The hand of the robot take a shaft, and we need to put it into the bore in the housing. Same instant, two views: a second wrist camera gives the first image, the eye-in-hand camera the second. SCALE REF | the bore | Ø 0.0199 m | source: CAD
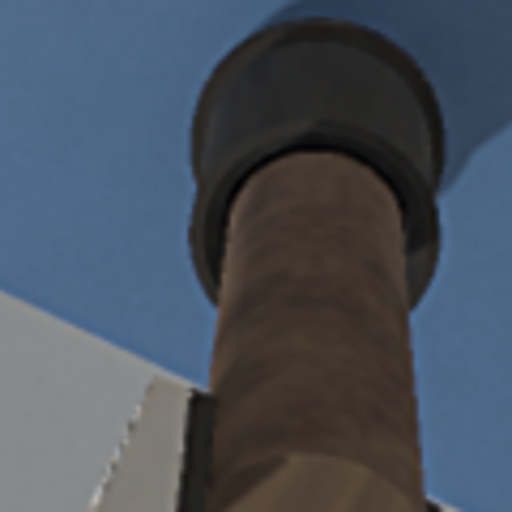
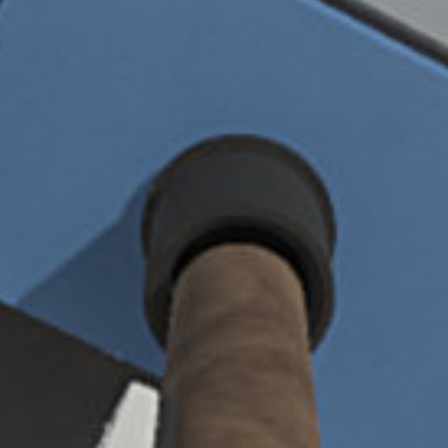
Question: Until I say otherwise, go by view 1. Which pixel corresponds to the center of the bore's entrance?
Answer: (314, 239)
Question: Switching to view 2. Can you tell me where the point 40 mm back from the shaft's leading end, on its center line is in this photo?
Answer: (238, 438)
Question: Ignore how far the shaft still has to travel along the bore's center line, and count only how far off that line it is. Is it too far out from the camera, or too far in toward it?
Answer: Too far out from the camera, 1.0 mm.
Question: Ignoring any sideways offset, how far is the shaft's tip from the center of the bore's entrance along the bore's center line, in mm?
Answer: 1.1 mm
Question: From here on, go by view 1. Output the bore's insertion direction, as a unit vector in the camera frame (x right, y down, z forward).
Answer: [0.03, -0.32, 0.95]
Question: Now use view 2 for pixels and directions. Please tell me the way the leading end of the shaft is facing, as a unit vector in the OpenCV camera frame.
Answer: [0.00, -0.27, 0.96]
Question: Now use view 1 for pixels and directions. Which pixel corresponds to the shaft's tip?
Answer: (315, 233)
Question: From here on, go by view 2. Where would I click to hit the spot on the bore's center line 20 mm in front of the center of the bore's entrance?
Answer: (239, 354)
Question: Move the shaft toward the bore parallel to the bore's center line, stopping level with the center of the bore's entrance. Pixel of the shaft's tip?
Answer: (238, 304)
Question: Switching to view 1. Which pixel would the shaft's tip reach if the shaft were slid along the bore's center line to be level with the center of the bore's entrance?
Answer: (315, 229)
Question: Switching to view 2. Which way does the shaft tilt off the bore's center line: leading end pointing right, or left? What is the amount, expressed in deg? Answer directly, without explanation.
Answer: Right, 0.1°
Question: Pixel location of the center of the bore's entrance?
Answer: (239, 297)
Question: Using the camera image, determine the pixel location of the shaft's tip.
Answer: (238, 307)
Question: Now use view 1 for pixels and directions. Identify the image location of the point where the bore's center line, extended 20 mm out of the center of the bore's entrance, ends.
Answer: (312, 320)
